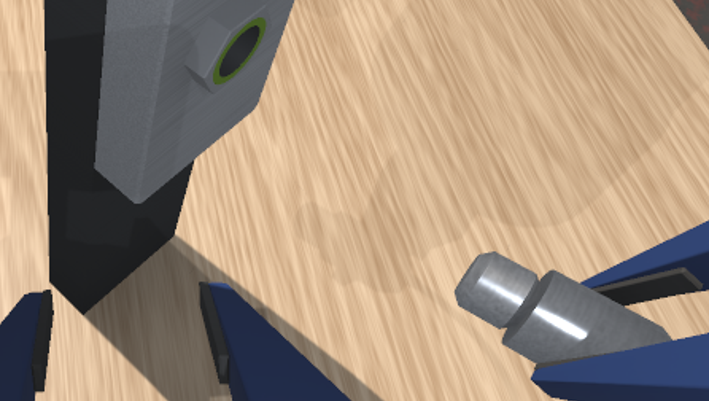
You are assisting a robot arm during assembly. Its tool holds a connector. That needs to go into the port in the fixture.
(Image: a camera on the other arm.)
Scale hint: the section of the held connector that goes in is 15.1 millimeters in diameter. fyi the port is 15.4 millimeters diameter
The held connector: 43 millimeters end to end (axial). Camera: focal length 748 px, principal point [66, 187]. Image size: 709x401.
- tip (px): [466, 273]
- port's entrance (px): [239, 51]
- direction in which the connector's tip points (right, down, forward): [-0.77, -0.50, 0.40]
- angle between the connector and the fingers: 67°

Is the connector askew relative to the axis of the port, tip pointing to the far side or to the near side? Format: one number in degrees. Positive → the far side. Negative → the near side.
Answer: -2
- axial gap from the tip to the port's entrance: 74 mm
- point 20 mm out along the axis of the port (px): [302, 96]
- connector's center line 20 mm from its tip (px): [554, 322]
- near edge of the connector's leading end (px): [467, 274]

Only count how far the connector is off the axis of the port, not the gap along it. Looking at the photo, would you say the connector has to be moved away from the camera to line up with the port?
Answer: No

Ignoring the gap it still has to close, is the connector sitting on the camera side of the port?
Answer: No

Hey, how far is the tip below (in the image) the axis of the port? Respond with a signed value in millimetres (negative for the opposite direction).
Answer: 11

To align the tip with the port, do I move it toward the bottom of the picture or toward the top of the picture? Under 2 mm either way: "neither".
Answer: up

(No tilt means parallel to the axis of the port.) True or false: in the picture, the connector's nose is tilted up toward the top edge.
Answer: False

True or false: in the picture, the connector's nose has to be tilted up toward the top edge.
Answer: True
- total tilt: 9°
